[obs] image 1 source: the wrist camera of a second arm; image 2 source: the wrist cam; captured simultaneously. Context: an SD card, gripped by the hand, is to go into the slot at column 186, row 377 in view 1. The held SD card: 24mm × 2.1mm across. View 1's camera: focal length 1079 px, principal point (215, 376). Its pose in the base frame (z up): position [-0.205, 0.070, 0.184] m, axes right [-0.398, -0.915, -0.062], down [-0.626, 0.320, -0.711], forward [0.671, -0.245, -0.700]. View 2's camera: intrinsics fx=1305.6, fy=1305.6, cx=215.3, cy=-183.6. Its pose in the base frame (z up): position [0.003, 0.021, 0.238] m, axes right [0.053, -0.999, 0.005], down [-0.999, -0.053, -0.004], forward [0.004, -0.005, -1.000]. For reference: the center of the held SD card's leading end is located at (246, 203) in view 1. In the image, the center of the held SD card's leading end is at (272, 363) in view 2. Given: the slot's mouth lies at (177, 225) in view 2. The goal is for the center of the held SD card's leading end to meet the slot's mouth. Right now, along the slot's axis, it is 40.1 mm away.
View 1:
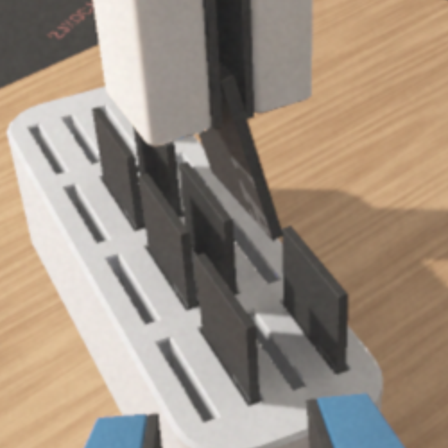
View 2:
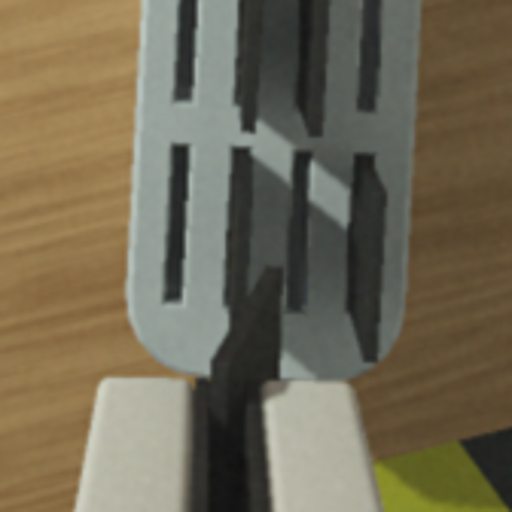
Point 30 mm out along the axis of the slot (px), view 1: (172, 258)
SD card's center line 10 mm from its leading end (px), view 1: (231, 158)
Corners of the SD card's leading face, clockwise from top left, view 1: (211, 173), (222, 167), (284, 236), (273, 242)
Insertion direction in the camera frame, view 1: [0.06, 0.71, 0.70]
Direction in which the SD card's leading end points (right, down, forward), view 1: [0.27, 0.63, 0.73]
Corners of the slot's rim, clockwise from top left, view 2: (172, 145), (191, 146), (182, 305), (164, 304)
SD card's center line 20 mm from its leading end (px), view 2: (240, 432)
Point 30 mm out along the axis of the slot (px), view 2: (172, 295)
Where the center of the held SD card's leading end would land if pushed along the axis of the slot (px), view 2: (260, 256)
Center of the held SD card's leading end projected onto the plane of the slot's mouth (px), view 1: (254, 369)
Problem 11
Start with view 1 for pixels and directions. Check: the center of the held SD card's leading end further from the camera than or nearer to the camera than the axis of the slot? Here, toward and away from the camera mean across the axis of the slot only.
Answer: Further
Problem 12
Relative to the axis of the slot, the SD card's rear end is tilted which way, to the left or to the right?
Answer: Left
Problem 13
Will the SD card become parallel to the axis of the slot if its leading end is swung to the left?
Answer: Yes
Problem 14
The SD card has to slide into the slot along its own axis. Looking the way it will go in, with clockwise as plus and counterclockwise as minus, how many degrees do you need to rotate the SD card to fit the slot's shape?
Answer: +2°
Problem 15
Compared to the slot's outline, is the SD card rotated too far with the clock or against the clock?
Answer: against
